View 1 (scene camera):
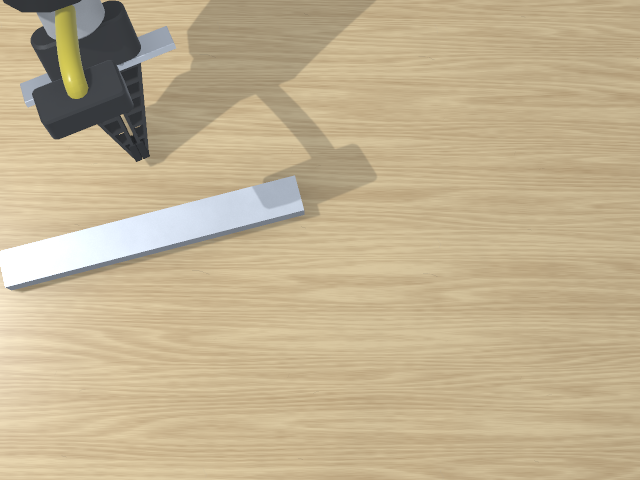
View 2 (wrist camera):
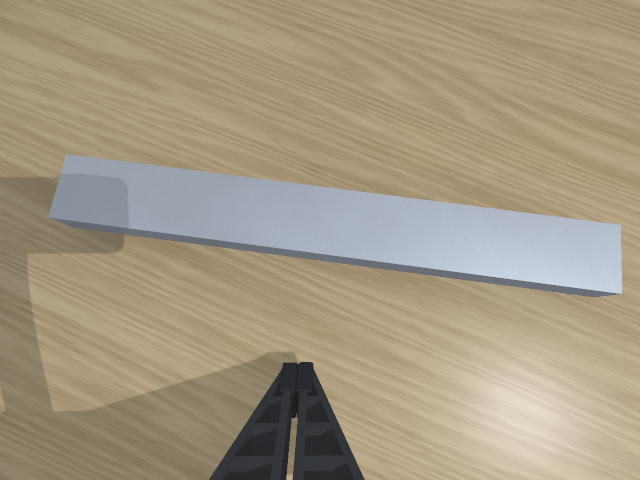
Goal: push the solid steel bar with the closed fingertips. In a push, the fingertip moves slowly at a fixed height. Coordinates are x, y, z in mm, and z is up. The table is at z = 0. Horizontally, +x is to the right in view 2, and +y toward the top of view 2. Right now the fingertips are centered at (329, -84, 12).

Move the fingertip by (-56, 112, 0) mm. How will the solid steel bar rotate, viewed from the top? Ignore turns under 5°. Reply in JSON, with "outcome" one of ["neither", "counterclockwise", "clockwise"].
{"outcome": "clockwise"}

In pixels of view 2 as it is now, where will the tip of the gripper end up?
(184, 128)
